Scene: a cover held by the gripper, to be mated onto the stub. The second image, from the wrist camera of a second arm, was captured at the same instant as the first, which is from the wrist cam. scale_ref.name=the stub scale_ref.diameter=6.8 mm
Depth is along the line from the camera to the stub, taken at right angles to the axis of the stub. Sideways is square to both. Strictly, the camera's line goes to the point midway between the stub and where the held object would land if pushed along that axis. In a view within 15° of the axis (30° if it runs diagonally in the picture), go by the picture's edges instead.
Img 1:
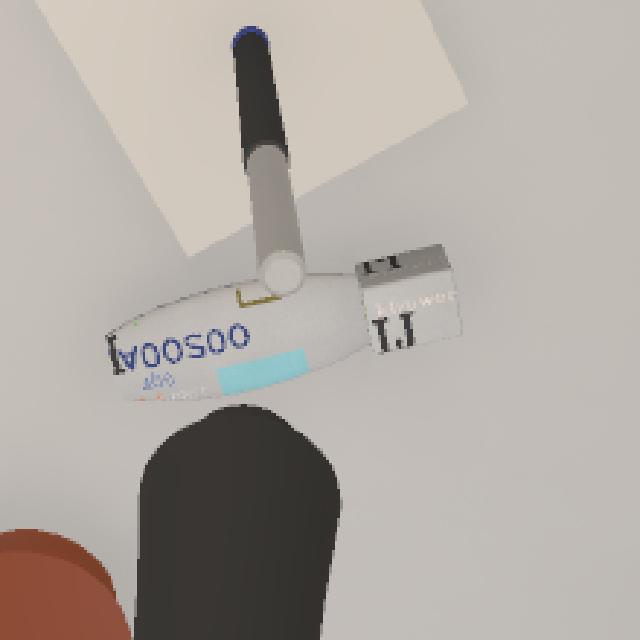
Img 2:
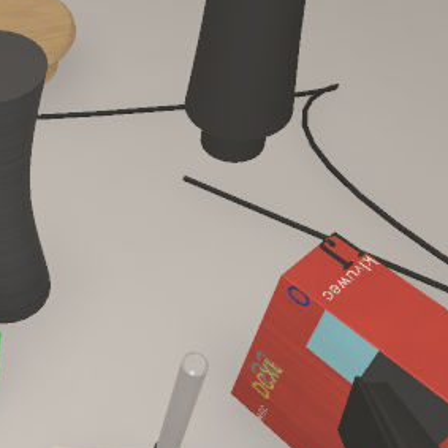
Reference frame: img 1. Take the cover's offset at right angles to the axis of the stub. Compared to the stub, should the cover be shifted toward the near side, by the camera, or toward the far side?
Toward the far side, 7.5 mm.
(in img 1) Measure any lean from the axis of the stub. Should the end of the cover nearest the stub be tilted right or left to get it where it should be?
left
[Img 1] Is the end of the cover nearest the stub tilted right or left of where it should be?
right
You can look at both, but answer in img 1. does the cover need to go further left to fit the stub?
no
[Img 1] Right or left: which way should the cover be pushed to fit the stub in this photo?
It should be pushed to the right.
